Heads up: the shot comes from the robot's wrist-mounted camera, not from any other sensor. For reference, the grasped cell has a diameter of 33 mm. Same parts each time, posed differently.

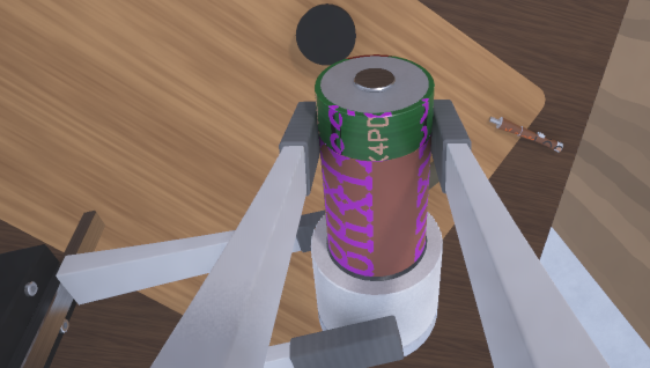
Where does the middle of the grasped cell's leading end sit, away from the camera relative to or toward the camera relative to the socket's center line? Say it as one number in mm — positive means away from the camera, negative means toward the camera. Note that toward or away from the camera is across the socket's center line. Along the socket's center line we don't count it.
0
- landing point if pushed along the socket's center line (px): (376, 238)
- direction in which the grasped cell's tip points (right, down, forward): [0.00, 0.85, 0.53]

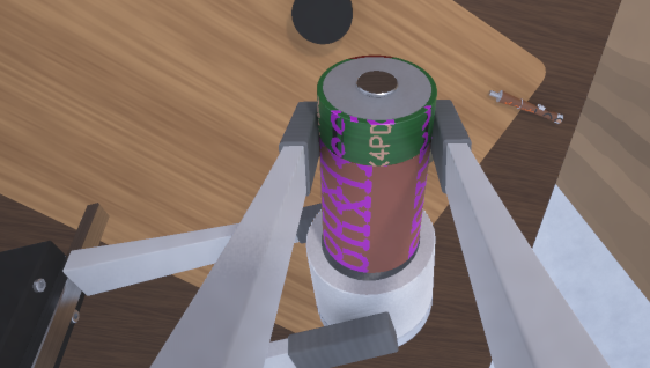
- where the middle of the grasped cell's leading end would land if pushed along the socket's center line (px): (371, 236)
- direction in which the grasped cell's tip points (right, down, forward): [-0.04, 0.82, 0.58]

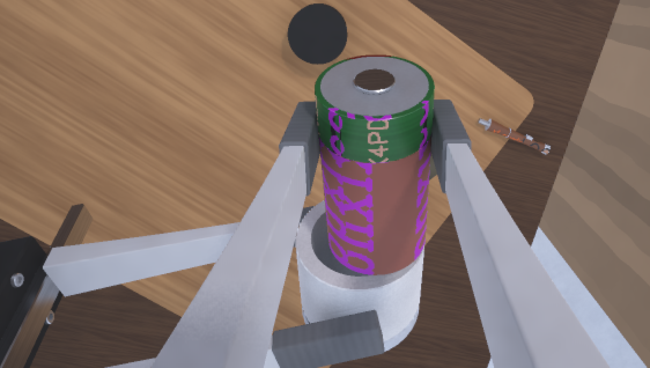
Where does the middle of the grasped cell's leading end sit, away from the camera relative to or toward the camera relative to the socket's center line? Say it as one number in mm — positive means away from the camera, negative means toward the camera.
-2
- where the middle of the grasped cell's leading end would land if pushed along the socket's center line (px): (376, 239)
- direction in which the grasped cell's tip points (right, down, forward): [0.00, 0.84, 0.55]

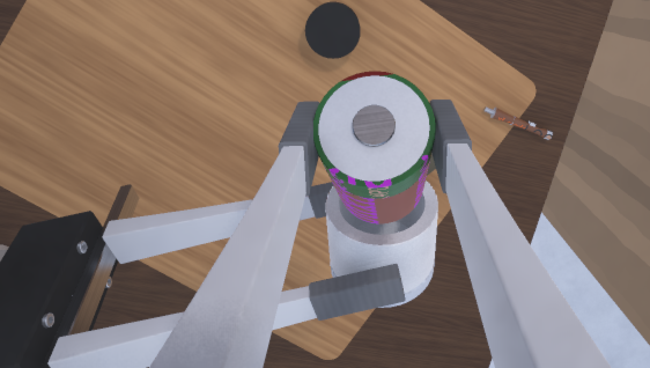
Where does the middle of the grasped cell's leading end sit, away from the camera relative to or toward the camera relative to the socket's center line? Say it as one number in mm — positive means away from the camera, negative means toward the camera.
-3
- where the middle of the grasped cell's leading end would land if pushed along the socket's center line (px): (380, 206)
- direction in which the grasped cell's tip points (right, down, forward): [0.02, 0.40, 0.92]

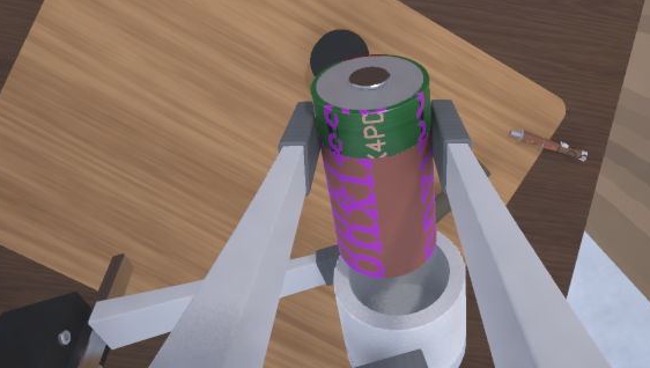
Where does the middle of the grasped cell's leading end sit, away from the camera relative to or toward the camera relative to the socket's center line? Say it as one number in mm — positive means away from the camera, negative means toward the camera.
5
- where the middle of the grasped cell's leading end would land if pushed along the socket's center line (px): (389, 259)
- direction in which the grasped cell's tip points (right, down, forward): [0.08, 0.86, 0.50]

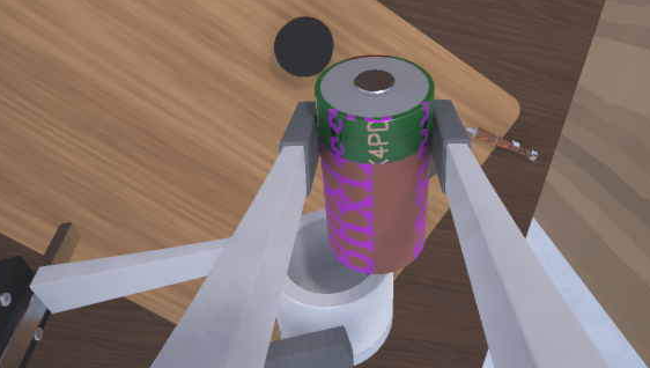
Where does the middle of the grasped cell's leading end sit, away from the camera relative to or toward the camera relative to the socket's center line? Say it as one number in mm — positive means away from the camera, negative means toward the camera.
-4
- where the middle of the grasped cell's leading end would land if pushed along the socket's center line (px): (377, 257)
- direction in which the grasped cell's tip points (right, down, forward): [0.00, 0.83, 0.56]

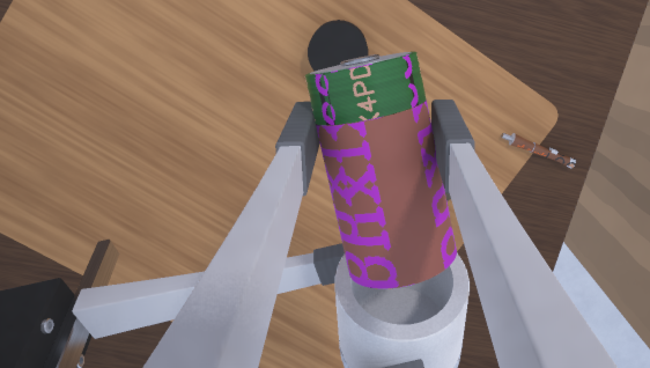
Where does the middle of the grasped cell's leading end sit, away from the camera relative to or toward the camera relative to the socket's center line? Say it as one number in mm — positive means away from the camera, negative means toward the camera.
-8
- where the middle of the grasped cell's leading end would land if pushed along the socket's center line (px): (401, 297)
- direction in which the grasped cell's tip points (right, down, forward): [0.20, 0.97, 0.10]

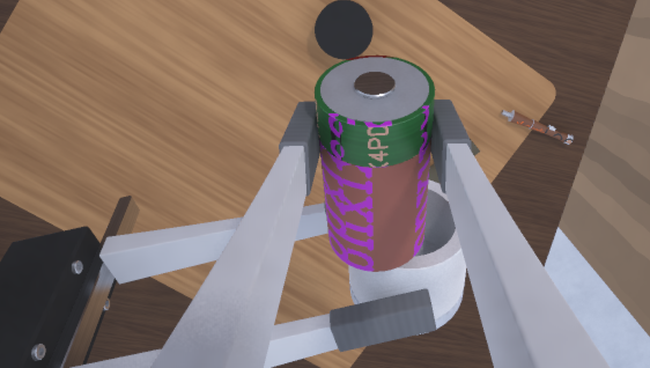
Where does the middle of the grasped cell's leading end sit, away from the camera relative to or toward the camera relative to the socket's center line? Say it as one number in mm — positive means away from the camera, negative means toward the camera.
-8
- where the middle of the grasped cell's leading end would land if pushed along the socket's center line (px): (376, 233)
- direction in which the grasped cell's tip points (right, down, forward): [0.00, 0.81, 0.59]
